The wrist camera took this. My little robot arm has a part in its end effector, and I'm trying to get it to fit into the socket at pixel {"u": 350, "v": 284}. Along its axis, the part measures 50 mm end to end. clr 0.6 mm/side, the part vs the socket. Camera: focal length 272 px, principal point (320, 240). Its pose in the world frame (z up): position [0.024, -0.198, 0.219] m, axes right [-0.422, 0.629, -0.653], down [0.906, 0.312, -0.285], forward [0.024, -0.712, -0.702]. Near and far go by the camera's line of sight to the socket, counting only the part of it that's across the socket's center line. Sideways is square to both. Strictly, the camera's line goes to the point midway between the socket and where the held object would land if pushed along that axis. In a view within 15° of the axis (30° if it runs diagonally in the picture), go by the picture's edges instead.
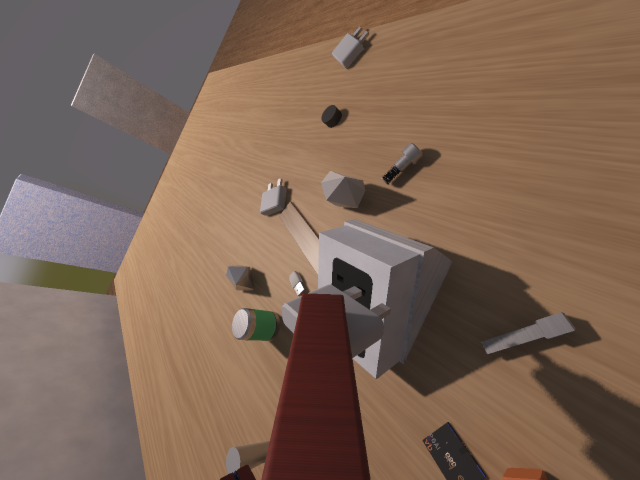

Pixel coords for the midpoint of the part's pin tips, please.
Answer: (371, 299)
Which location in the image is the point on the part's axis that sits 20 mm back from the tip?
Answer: (347, 311)
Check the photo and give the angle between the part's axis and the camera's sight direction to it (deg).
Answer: 49 degrees
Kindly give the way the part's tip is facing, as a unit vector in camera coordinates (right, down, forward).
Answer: [0.78, -0.23, 0.59]
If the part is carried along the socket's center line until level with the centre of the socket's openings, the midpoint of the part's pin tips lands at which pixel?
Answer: (388, 289)
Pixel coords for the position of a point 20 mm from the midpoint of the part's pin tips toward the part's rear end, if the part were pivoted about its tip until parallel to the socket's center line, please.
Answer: (347, 311)
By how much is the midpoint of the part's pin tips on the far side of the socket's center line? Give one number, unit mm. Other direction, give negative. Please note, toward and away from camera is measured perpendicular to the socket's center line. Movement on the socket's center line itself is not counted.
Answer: -32.6
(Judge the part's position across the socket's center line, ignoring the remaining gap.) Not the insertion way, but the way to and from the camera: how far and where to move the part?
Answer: 32.6 mm farther from the camera
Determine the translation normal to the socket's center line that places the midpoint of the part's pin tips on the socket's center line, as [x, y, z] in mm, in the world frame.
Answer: [10.9, -33.2, -6.7]
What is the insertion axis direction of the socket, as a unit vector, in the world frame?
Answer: [-0.52, 0.00, -0.85]
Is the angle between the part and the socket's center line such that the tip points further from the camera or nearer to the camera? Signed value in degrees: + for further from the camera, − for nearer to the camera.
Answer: 0
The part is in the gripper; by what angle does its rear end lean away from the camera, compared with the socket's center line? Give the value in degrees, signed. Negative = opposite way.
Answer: 0
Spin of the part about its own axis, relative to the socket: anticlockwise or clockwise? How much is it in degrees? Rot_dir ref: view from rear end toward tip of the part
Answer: 0 degrees
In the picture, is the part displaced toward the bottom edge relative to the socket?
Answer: Yes
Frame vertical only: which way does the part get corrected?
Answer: Toward the top
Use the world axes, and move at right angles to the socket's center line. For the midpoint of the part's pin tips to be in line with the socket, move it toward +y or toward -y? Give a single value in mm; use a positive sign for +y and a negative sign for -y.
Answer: -33.2
